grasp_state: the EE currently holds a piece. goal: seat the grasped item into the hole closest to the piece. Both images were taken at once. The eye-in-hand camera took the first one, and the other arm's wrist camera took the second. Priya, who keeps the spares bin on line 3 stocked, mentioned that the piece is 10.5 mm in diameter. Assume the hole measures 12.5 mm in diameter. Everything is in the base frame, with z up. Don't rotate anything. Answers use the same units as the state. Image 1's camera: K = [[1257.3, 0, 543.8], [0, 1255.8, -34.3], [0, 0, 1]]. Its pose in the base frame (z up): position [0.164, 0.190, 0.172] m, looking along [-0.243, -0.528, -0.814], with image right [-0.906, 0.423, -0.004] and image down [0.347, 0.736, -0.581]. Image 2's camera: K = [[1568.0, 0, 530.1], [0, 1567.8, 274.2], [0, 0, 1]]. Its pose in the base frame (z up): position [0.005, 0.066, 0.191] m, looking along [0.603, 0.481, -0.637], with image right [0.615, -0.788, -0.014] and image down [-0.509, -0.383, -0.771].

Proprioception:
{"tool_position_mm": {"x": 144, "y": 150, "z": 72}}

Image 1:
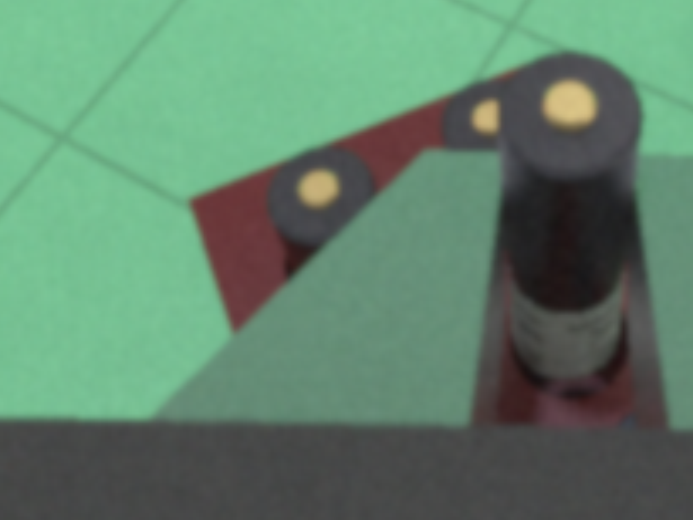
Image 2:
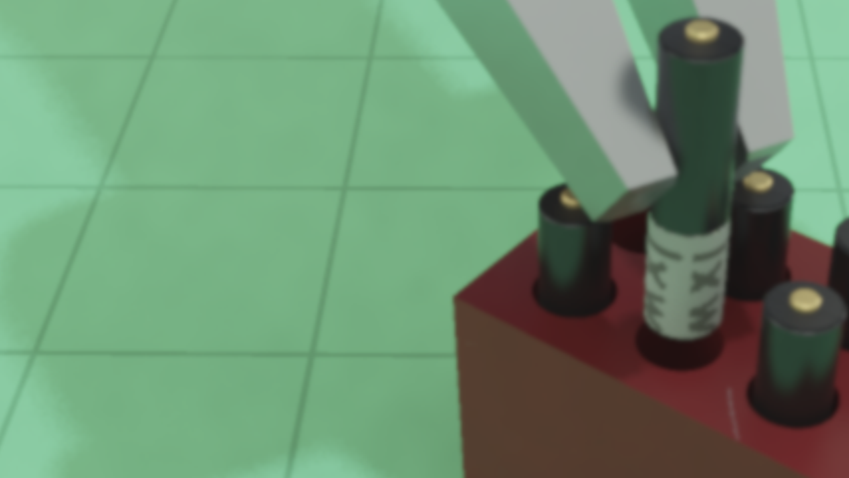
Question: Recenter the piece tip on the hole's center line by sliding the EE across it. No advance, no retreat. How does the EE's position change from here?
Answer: {"x": -1, "y": 0, "z": 0}
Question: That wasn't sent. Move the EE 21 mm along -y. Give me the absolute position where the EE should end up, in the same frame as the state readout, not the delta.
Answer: {"x": 144, "y": 129, "z": 72}
